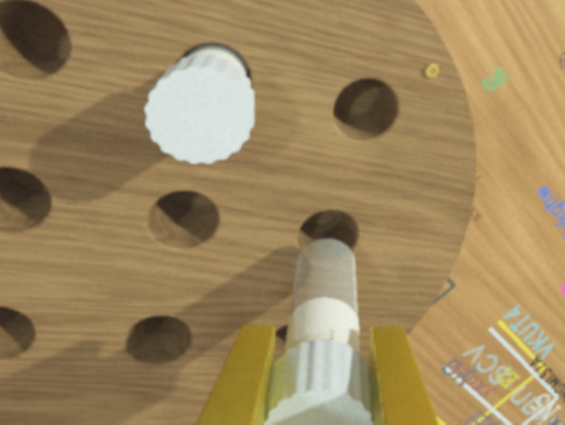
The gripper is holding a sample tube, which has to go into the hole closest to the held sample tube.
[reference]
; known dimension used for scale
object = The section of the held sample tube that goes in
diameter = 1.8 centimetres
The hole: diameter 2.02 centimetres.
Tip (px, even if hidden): (326, 261)
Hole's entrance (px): (327, 237)
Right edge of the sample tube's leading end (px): (351, 256)
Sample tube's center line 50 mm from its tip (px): (319, 420)
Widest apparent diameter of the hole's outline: 62 px
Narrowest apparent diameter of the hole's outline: 50 px
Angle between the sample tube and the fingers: 13°
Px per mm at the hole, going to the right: 3.0
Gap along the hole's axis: 9 mm
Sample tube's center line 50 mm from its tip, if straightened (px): (361, 416)
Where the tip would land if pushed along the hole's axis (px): (322, 244)
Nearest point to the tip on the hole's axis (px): (332, 254)
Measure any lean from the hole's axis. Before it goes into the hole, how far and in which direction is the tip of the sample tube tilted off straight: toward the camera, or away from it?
3° away from the camera
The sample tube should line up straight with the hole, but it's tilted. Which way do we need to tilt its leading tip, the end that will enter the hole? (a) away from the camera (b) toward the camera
b
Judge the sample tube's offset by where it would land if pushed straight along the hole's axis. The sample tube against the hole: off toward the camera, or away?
away
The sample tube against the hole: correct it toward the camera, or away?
toward the camera
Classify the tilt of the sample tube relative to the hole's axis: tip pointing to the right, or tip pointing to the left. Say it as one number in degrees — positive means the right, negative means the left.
10
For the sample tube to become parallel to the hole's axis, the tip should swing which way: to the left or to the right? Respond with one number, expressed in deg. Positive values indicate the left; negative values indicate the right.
10
